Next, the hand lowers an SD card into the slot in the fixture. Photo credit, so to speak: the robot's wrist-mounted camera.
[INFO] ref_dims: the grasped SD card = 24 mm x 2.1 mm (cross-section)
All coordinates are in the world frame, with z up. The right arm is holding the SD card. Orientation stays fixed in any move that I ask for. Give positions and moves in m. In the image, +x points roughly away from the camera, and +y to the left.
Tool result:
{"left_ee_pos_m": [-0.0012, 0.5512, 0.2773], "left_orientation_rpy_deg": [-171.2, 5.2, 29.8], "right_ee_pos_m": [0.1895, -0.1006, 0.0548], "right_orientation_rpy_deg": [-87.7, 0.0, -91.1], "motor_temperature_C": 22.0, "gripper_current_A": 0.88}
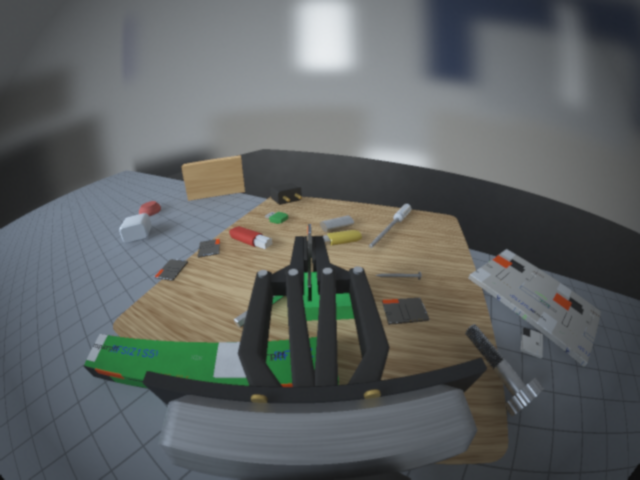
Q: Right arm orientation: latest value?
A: [-87.7, 0.0, -91.1]
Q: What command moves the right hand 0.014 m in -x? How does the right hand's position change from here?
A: [-0.0140, 0.0000, 0.0000]
